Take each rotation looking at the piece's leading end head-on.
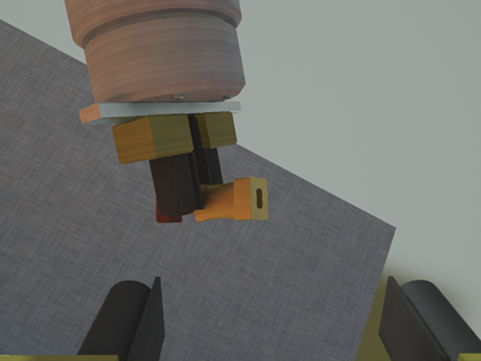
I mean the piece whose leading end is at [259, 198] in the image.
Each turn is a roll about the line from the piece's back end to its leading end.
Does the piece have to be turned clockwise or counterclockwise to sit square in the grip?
counterclockwise
